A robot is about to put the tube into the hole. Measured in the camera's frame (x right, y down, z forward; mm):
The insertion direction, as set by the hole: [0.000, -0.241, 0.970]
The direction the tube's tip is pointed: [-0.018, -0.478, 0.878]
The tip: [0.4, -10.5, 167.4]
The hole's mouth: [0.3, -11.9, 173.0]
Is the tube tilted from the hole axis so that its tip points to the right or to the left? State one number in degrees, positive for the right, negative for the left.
-1
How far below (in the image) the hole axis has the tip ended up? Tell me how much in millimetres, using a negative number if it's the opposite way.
0
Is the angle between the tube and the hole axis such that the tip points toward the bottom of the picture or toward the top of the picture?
Up
